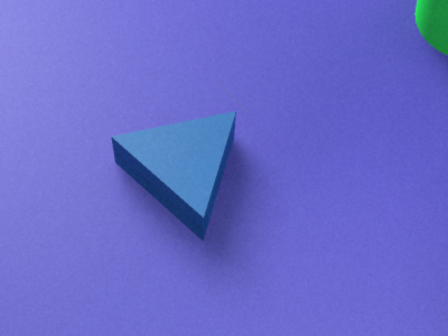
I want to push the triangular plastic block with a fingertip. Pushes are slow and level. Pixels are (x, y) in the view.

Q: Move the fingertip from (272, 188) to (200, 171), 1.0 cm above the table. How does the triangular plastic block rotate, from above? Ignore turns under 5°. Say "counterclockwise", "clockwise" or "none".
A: none
